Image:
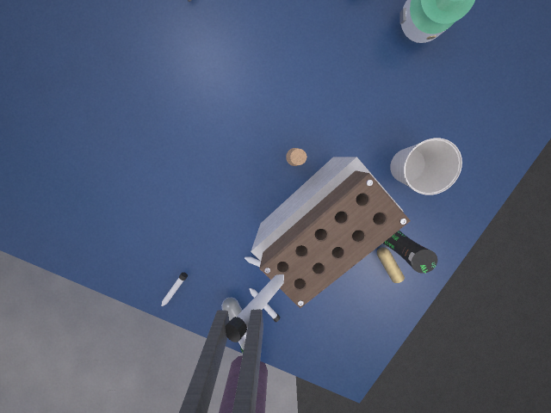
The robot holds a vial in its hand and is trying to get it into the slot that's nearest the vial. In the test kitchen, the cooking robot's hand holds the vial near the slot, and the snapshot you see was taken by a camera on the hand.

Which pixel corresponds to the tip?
(282, 275)
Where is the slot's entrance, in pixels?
(282, 267)
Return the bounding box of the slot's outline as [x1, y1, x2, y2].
[276, 261, 288, 272]
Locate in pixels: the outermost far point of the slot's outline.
(282, 272)
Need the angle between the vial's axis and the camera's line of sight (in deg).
38
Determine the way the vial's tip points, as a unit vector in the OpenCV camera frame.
[0.44, -0.21, 0.87]
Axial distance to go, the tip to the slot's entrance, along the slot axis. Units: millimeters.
12.0 mm
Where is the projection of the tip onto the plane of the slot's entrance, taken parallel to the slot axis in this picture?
(282, 268)
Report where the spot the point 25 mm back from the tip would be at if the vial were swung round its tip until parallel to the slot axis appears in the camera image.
(282, 292)
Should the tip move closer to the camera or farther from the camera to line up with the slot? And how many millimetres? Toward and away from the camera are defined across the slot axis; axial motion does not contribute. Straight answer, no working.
1.5 mm closer
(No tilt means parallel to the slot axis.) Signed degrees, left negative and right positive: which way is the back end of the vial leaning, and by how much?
-24°
